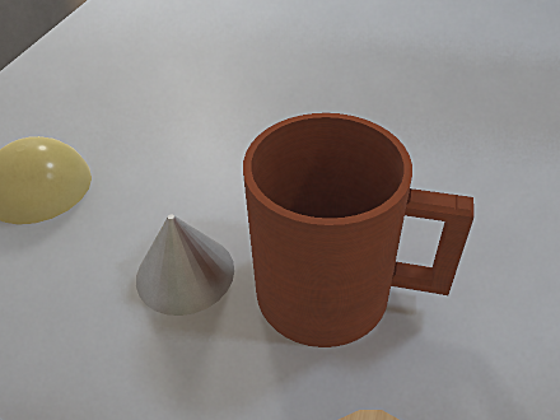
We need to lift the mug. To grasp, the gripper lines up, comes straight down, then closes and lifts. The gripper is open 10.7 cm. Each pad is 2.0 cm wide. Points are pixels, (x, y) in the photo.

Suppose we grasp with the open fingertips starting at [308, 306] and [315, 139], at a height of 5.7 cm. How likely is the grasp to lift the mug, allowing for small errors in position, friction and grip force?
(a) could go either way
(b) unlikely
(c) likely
c
